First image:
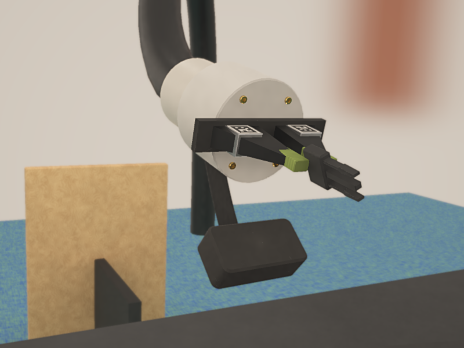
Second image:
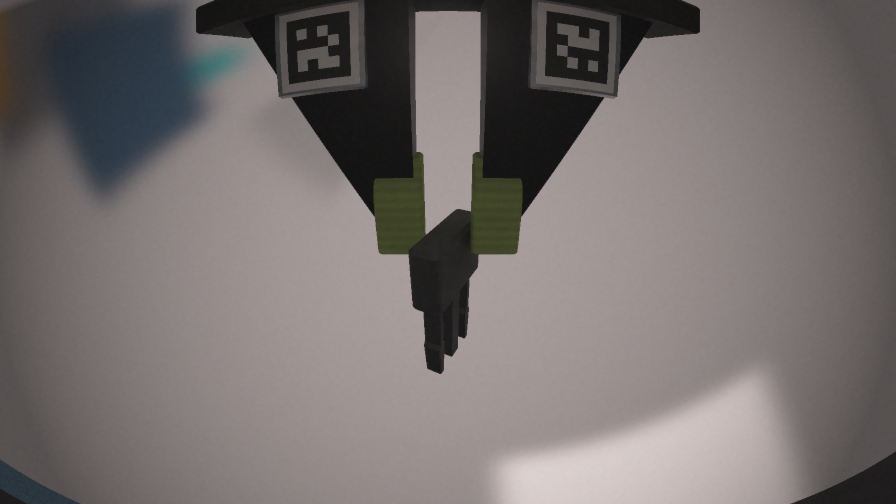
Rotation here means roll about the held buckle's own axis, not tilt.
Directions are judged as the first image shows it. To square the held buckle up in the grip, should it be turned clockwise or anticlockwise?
Clockwise

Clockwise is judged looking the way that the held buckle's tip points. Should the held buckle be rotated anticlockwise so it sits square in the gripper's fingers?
Yes

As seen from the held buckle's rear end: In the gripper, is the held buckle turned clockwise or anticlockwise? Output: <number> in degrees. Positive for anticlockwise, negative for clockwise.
-26.8

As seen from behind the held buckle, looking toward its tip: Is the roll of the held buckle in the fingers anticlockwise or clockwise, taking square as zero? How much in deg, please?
Clockwise, 26.8 degrees

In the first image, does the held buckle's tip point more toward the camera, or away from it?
Toward
